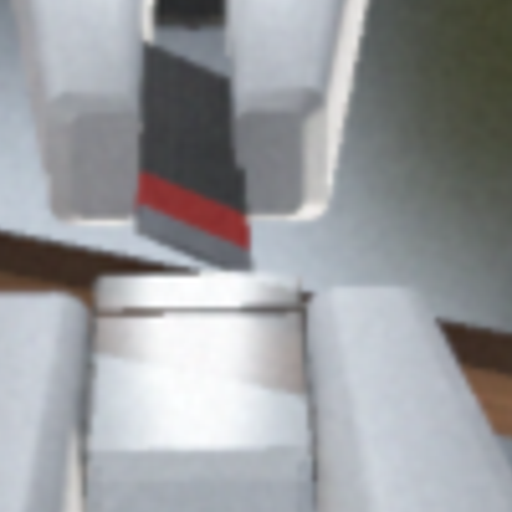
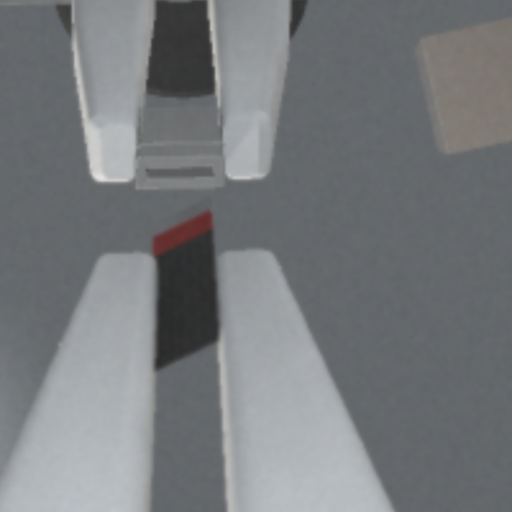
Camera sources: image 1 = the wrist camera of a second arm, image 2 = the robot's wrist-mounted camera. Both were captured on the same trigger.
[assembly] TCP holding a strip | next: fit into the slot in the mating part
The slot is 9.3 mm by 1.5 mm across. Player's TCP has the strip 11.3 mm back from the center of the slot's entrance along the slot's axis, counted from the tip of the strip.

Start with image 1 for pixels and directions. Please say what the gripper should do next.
Turn the strip 26.2 deg clockwise, as seen from its rear end. Move the strip 1 mm closer to the camera. Then guide it straight in.
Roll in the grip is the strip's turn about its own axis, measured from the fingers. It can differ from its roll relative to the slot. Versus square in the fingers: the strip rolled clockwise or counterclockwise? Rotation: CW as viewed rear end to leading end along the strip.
Counterclockwise
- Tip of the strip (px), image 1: (194, 255)
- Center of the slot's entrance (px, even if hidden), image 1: (198, 308)
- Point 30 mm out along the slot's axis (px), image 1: (198, 135)
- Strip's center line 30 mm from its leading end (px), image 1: (190, 98)
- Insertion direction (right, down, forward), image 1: [0.01, 0.29, -0.96]
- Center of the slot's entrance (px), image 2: (179, 173)
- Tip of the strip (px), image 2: (182, 213)
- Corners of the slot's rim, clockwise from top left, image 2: (146, 168), (213, 167), (213, 177), (146, 179)
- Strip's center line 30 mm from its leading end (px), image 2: (184, 318)
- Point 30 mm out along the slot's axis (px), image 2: (179, 264)
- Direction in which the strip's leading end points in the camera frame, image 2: [-0.02, -0.28, 0.96]
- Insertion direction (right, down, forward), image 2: [-0.01, -0.28, 0.96]
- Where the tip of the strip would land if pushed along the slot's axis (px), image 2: (182, 182)
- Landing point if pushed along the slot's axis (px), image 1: (194, 328)
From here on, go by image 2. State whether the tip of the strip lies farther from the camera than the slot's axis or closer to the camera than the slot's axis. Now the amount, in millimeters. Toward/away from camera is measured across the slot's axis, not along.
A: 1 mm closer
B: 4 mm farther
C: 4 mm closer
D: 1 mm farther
D
